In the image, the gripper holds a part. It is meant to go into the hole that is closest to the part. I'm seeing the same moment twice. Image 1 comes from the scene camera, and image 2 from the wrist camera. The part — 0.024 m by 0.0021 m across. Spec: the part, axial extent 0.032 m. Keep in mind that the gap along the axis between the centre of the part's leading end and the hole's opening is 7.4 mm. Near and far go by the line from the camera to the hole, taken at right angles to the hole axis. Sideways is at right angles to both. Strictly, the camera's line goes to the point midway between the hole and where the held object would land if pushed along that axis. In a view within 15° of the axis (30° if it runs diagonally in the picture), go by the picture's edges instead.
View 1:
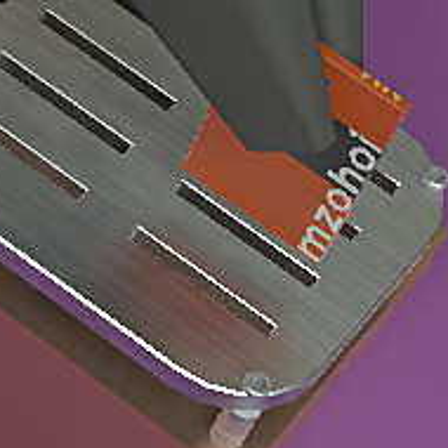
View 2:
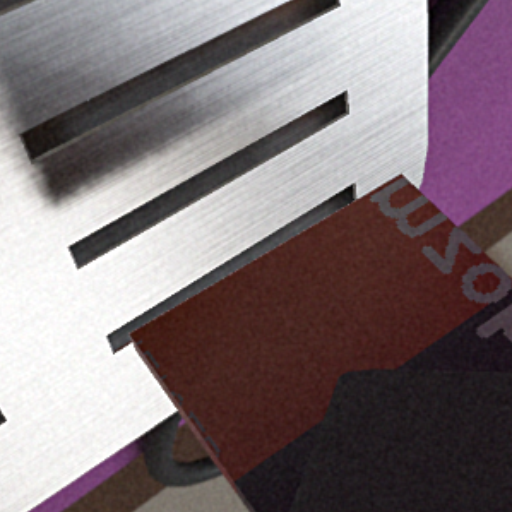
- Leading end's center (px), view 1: [251, 212]
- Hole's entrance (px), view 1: [245, 233]
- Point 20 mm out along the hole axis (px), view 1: [293, 146]
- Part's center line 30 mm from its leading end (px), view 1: [327, 66]
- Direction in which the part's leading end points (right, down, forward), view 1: [-0.16, 0.50, 0.85]
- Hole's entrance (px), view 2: [220, 174]
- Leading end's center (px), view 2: [275, 255]
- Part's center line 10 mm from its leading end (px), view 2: [351, 341]
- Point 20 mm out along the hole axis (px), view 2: [377, 346]
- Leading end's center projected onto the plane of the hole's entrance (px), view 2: [223, 197]
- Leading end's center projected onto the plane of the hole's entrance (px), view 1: [235, 243]
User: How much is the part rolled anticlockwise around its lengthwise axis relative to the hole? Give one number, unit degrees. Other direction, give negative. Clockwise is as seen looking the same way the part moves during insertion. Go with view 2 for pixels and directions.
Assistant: -1
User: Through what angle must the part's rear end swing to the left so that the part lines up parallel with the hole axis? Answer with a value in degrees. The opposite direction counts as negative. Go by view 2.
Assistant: 0
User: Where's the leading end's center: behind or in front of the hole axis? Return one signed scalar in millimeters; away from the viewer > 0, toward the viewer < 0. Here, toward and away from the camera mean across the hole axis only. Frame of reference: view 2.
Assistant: 2.5
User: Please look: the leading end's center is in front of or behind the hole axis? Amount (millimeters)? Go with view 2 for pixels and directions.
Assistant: Behind, 2.5 mm
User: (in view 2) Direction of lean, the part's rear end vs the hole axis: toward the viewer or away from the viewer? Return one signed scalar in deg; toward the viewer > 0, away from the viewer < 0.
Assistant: 2
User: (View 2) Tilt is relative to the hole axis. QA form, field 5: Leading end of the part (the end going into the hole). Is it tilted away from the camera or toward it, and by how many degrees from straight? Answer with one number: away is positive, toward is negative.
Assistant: 2°
